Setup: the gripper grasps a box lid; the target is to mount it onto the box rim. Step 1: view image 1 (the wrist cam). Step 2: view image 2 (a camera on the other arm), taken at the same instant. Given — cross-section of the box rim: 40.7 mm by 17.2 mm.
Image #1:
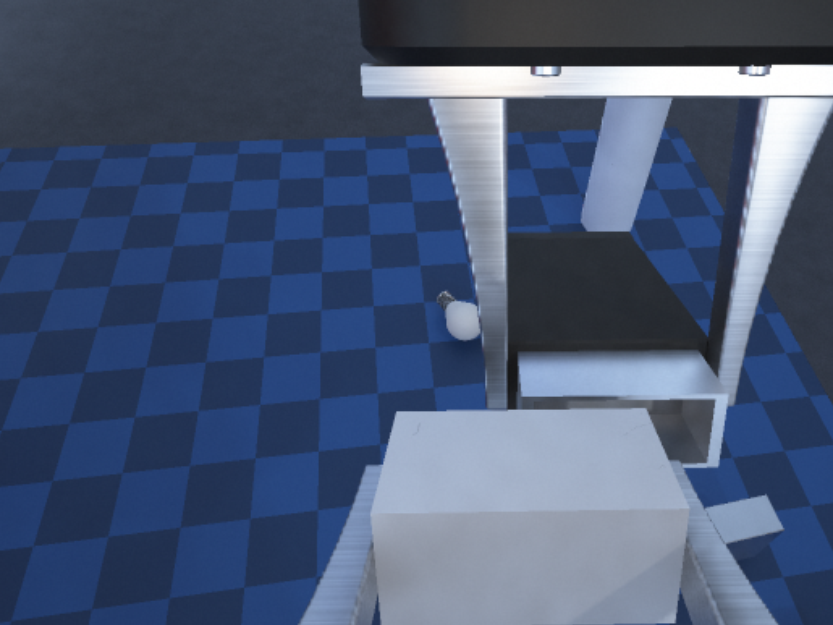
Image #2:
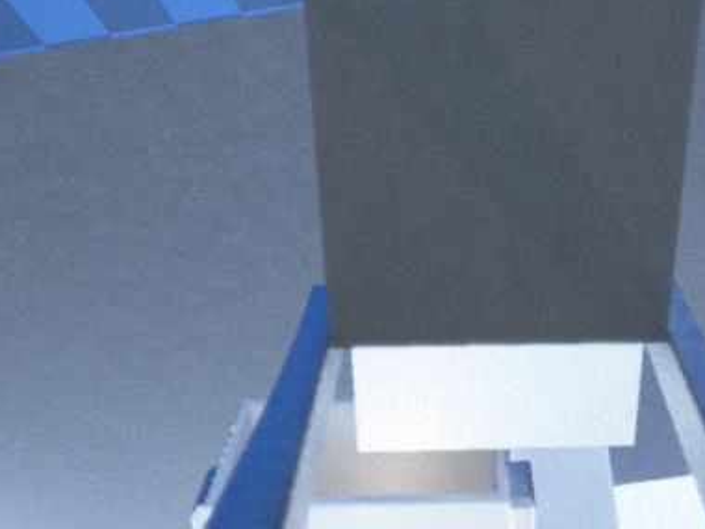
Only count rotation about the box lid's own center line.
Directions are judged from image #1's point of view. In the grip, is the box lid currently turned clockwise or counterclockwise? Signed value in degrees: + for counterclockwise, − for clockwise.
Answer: 0

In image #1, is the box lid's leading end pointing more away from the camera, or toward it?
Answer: Away
